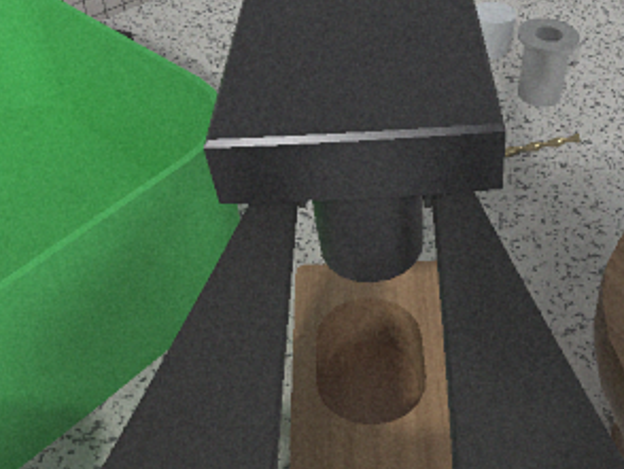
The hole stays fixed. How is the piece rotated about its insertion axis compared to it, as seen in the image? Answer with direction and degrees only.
clockwise 2 degrees

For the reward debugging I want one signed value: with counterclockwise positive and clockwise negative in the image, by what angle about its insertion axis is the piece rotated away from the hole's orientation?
-2°

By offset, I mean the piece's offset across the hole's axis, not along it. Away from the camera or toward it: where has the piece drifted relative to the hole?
Away from it

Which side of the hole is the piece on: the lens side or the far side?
the far side

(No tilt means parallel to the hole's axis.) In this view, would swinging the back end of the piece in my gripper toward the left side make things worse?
Yes

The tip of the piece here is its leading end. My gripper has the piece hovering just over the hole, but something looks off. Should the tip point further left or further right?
Further left.
